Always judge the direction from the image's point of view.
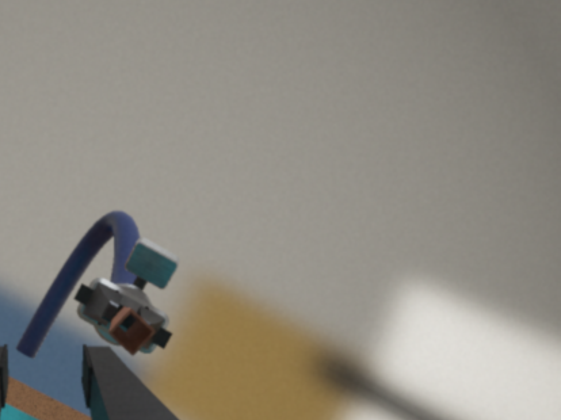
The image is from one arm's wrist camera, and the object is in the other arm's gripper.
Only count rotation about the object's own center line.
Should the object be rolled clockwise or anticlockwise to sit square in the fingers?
anticlockwise
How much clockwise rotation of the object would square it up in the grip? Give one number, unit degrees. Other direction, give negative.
-13.8
